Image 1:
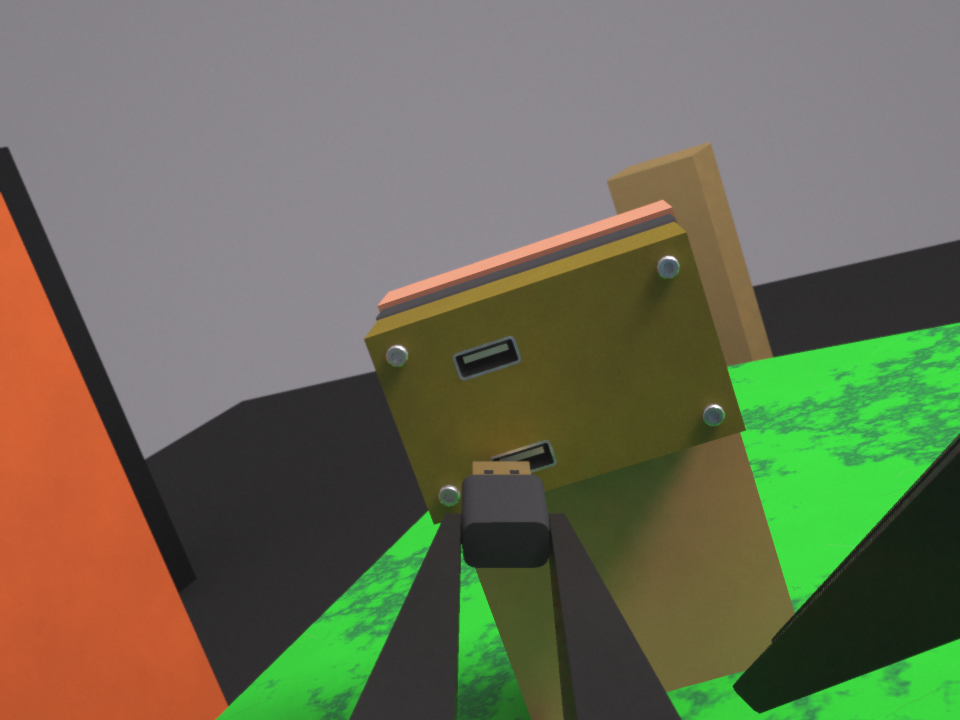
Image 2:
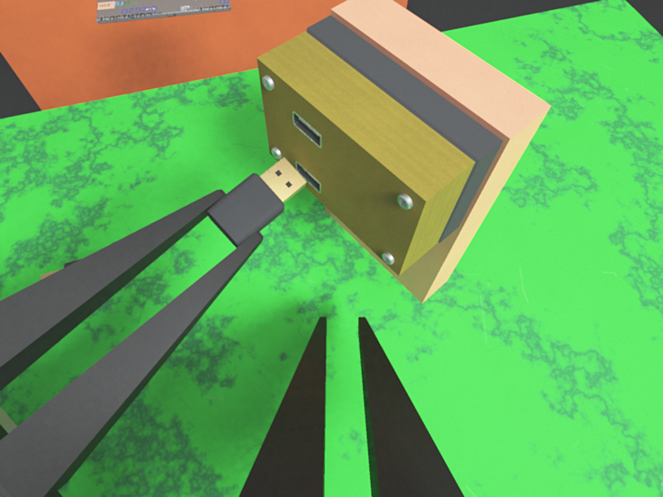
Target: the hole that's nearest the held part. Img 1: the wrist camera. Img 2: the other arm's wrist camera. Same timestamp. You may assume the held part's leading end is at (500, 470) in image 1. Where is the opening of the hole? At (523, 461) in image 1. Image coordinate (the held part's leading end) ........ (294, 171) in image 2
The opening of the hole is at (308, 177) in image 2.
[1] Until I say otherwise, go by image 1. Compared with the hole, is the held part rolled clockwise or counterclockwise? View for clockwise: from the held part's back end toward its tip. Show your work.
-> Across its tip, its midline runs from (472, 470) to (529, 470)
Matched to the hole, that would run from (473, 479) to (527, 462)
So it's rolled about 19° clockwise
Answer: clockwise

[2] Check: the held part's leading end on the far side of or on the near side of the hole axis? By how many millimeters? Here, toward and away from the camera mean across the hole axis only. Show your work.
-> Image 1: tip at (500, 470), hole at (523, 461)
Image 2: tip at (294, 171), hole at (308, 177)
Let g be the gap along the axis, d the offset away from image 1's camera, and s the offset to the right in image 1
s ≈ -4.6 mm
In image 1 it looks 2.3 mm out along the axis: 0.33 g + 0.94 d + 0.03 s = 2.3
In image 2 it looks 2.7 mm out along the axis: 0.92 g + 0.38 d - 0.05 s = 2.7
Solving: g = 1.9 mm, d = 1.9 mm
Answer: 1.9 mm to the far side

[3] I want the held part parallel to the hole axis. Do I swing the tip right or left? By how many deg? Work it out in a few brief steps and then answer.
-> Tip at (500, 470)
30 mm back along its center line: (505, 537)
If it were straight, that would be at (494, 527)
The difference has a component of 12.2 px right
At about 5.49 px/mm, that's 12.2 / 5.49 = 2.2 mm
Its back end leans asin(2.2 / 30) = 4° that way, so its tip points left
Answer: 4° right

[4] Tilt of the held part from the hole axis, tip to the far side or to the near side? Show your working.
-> Tip at (500, 470)
30 mm back along its center line: (505, 537)
If it were straight, that would be at (494, 527)
The difference has a component of 9.4 px to the far side
At about 5.1 px/mm, that's 9.4 / 5.1 = 1.8 mm
Its back end leans asin(1.8 / 30) = 3° that way, so its tip points to the near side
Answer: near side
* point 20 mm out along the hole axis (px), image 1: (521, 495)
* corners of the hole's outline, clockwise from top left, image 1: (491, 459), (547, 442), (554, 463), (499, 479)
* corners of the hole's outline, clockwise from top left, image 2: (296, 162), (319, 183), (319, 192), (297, 170)
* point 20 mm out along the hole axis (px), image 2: (262, 208)
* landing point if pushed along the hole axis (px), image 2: (299, 168)
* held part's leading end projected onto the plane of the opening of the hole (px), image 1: (500, 467)

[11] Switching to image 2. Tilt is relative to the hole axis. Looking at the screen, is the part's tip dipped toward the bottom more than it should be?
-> No

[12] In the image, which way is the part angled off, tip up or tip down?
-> Tip up
